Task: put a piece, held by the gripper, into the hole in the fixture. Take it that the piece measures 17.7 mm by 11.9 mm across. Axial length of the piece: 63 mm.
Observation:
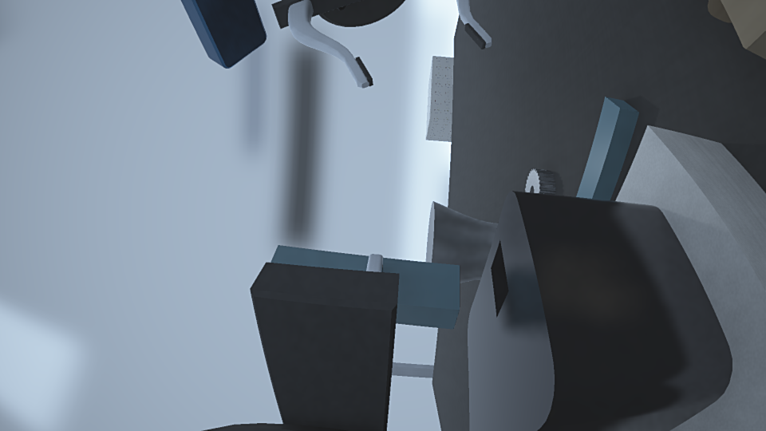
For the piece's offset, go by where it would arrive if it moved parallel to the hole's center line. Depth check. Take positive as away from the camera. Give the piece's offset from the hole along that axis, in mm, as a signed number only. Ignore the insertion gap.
+20
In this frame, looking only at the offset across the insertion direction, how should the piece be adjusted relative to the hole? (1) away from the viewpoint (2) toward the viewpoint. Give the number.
2
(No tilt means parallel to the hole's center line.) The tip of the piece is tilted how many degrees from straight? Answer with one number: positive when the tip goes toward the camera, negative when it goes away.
+2°
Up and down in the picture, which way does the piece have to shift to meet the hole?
Up
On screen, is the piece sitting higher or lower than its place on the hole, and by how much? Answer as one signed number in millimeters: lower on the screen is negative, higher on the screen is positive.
-6 mm
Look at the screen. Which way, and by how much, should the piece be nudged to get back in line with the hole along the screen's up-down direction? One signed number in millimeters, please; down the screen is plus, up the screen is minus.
-6 mm
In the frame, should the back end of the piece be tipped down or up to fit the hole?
down
